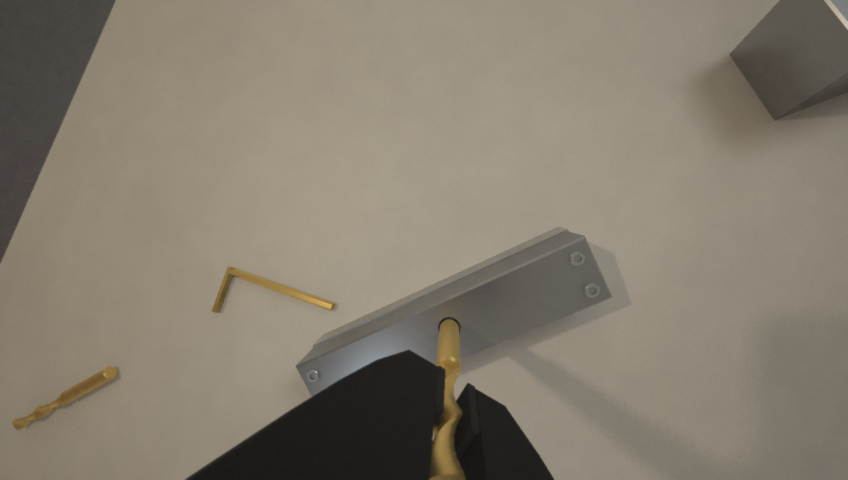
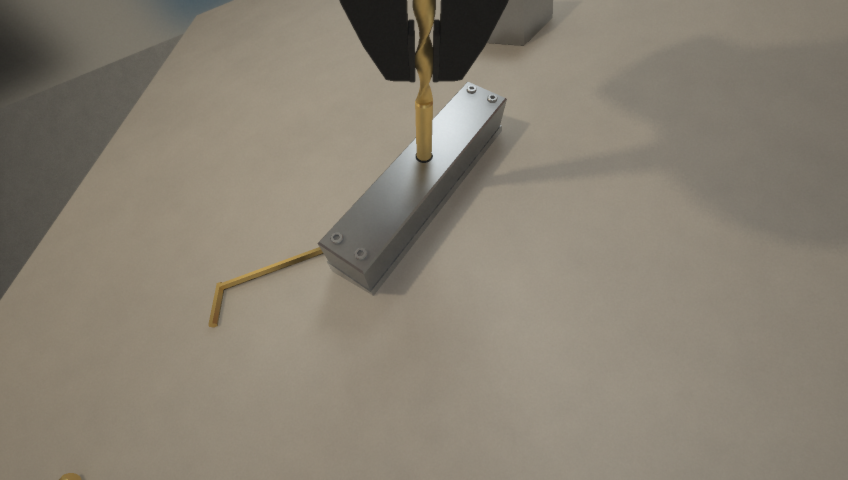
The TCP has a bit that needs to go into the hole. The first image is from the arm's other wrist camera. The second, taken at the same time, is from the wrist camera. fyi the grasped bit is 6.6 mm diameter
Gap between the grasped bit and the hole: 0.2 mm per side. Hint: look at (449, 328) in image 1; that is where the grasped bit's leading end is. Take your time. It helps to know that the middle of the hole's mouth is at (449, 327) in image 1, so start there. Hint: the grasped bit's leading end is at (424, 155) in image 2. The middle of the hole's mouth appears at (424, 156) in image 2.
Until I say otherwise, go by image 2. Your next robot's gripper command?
It's lined up and straight, so guide it straight in.
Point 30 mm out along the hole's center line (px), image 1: (448, 371)
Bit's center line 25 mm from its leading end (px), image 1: (448, 362)
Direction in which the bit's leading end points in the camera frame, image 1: [0.09, -0.11, 0.99]
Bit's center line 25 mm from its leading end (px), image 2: (424, 109)
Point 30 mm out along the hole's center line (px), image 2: (424, 98)
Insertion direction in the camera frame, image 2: [0.00, 0.46, 0.89]
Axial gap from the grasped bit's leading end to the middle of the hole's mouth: 0.1 mm
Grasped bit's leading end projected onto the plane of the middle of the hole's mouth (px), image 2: (424, 156)
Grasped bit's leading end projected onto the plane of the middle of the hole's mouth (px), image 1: (449, 327)
